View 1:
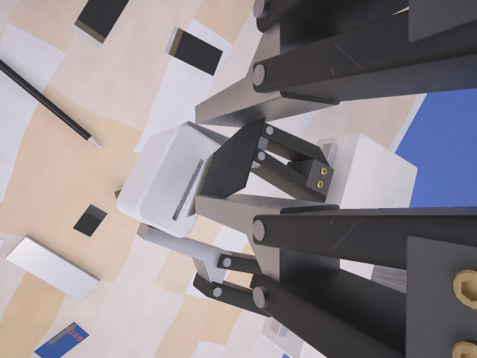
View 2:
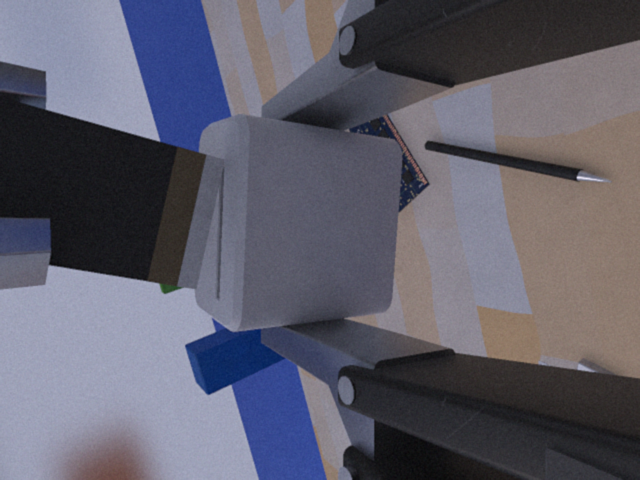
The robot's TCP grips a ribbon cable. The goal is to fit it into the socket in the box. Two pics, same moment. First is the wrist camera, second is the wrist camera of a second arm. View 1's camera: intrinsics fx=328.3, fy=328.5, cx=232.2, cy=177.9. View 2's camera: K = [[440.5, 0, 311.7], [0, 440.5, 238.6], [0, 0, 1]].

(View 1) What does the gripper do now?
Swing the ribbon cable's rear end 14° down in the image and 7° away from the camera, pivoting on its tip. Roll it 2° clockwise, as seen from its rear end. Move the ribbon cable 1.1 mm down in the image and 2.8 mm towards the camera. Then push it straight in.

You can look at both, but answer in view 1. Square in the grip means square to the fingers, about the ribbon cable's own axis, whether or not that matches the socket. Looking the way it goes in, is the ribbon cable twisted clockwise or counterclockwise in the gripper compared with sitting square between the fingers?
It's twisted clockwise in the gripper.
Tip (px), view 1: (197, 187)
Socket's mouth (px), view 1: (188, 189)
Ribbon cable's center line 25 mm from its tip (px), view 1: (218, 172)
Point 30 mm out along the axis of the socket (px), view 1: (219, 192)
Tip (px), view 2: (210, 224)
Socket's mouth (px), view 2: (219, 233)
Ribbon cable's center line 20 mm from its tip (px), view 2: (110, 201)
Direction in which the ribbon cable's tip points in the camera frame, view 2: [0.90, 0.21, 0.38]
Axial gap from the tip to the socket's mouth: 3.0 mm
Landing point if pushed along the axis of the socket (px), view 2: (223, 224)
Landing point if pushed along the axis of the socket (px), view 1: (195, 187)
